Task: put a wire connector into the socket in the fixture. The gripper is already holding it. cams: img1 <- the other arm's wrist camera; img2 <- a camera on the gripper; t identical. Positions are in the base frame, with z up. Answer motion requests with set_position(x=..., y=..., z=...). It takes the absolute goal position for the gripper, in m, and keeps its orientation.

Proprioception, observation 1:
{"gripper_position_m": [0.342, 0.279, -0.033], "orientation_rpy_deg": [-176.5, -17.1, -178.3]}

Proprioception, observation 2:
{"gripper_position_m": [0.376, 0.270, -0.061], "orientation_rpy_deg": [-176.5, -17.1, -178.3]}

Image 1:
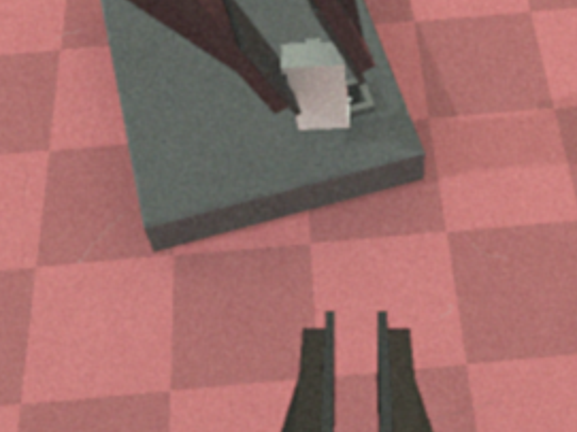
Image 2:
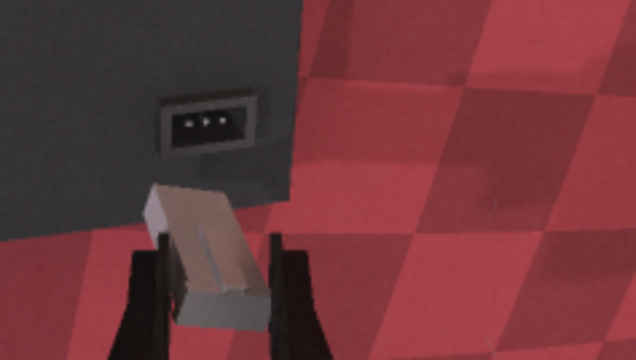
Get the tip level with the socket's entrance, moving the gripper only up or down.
set_position(x=0.376, y=0.270, z=-0.067)
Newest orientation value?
[-176.5, -17.1, -178.3]
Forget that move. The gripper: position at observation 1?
[0.342, 0.279, -0.033]
